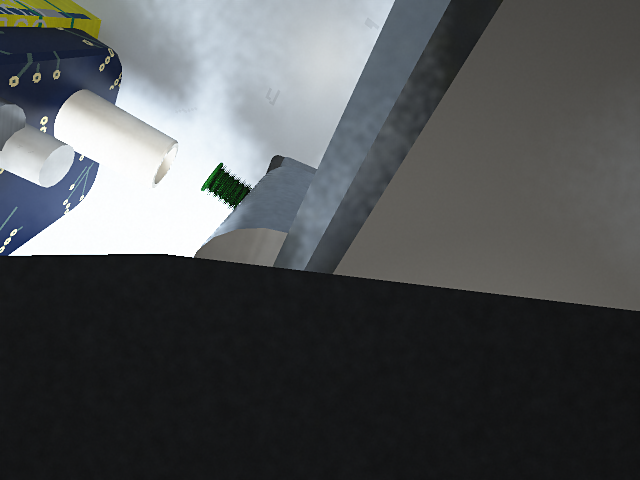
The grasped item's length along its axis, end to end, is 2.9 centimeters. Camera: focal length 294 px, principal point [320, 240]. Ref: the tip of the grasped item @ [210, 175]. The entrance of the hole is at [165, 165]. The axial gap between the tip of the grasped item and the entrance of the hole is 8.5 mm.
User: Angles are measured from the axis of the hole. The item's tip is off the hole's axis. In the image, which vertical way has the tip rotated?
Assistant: Up
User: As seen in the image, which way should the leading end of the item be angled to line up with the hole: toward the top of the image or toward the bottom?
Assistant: bottom
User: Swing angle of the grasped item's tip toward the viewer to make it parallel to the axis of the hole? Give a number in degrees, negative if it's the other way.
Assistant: -1
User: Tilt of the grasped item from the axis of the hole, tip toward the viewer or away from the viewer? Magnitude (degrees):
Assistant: toward, 1 degree
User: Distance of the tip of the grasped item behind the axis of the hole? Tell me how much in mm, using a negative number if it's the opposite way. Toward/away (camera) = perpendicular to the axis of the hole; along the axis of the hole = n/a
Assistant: -0.4
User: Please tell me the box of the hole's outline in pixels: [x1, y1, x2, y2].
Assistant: [154, 147, 176, 184]
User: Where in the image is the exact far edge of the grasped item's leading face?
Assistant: [211, 176]
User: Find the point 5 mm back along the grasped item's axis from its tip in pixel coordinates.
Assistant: [230, 190]
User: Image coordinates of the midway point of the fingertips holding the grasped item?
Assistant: [302, 231]
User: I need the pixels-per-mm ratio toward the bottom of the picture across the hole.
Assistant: 4.8
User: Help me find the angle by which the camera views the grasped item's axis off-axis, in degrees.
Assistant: 87 degrees
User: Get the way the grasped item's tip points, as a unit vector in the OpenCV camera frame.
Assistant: [-0.75, -0.57, -0.34]
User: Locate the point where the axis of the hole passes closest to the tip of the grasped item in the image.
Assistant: [204, 186]
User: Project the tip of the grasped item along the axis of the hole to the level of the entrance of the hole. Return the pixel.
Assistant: [171, 154]
